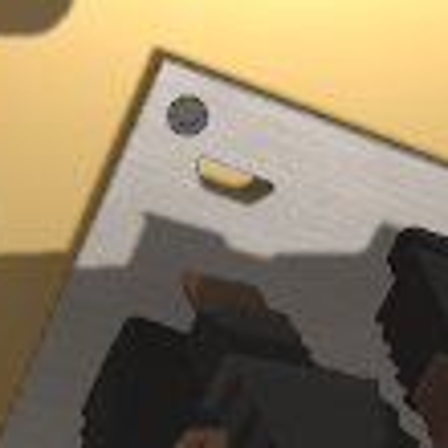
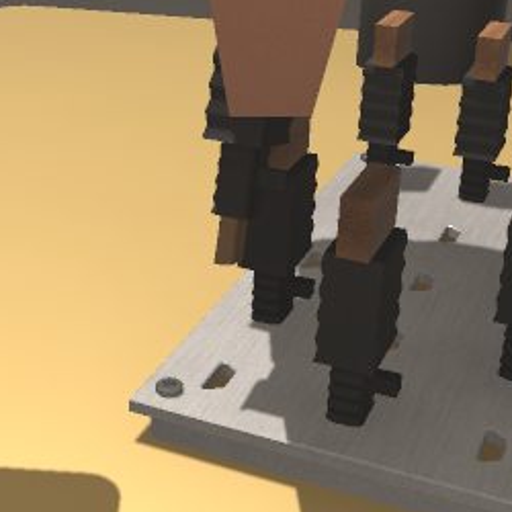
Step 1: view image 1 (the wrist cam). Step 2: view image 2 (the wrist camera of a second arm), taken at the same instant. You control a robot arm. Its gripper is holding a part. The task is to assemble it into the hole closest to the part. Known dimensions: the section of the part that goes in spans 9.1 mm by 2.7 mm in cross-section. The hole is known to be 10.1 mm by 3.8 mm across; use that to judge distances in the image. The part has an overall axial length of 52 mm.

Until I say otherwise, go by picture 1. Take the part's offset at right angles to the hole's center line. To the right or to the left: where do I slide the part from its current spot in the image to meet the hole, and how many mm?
To the right, 4 mm

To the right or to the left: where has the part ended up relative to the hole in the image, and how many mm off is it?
To the left, 4 mm

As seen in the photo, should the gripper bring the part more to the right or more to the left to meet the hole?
It should bring it more to the right.

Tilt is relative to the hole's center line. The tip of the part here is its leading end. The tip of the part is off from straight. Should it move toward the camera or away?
away

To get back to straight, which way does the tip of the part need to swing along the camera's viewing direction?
Away from the camera

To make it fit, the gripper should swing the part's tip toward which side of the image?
Right

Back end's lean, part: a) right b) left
a

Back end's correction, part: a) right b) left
b
